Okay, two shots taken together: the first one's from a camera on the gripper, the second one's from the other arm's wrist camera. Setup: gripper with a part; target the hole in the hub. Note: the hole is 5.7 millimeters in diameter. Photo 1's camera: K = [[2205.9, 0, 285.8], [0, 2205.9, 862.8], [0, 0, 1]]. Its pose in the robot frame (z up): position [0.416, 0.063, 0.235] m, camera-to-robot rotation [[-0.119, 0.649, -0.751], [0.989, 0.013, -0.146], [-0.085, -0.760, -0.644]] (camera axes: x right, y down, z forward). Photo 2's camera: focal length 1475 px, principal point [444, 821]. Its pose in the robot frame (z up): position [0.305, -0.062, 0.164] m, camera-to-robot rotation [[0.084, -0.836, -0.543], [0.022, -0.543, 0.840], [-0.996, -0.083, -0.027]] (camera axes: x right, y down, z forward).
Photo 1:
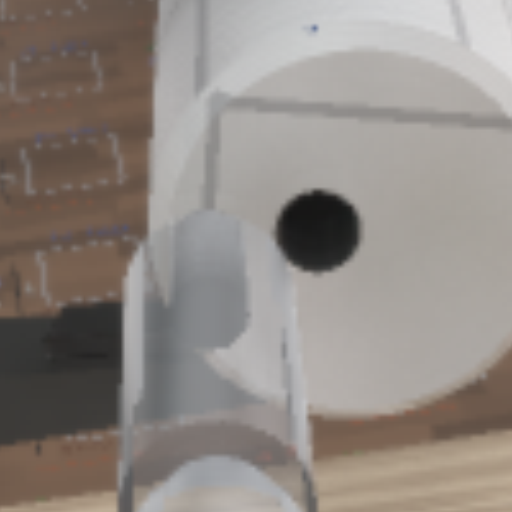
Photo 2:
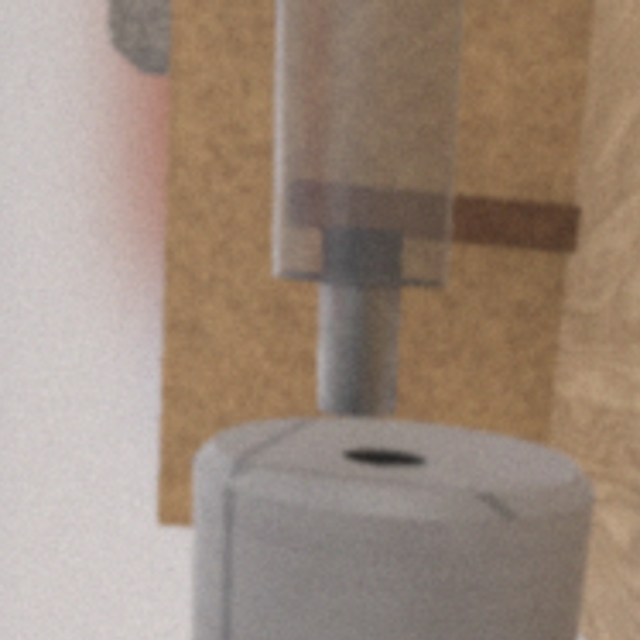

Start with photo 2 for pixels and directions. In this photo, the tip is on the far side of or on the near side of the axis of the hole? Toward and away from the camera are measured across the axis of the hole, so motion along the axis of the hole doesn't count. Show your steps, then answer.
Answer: Photo 2: tip at [356, 412], hole at [384, 457]
Photo 1: tip at [207, 244], hole at [318, 232]
Let g be the gap along the axis, d the offset away from photo 2's camera, and s the offset to the right in photo 2
s ≈ -2.1 mm
In photo 2 it looks 2.8 mm out along the axis: 0.98 g + 0.19 d = 2.8
In photo 1 it looks -7.7 mm across the axis (right is positive): 1.0 d + 0.03 s = -7.7
Solving: g = 4.3 mm, d = -7.6 mm
=> Near side

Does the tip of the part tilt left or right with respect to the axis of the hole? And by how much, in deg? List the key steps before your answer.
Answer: Tip at [356, 412]
20 mm back along its center line: [368, 74]
If it were straight, that would be at [376, 75]
The difference has a component of 8.1 px left
At about 16.43 px/mm, that's 8.1 / 16.43 = 0.5 mm
Its tail end leans asin(0.5 / 20) = 1° that way, so its tip points right
=> Right, 1°
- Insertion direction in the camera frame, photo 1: [-0.03, -0.64, 0.77]
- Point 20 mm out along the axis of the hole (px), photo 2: [404, 155]
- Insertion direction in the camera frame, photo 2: [-0.08, 0.91, 0.41]
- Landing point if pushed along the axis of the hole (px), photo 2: [352, 477]
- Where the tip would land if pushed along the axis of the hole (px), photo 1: [207, 218]
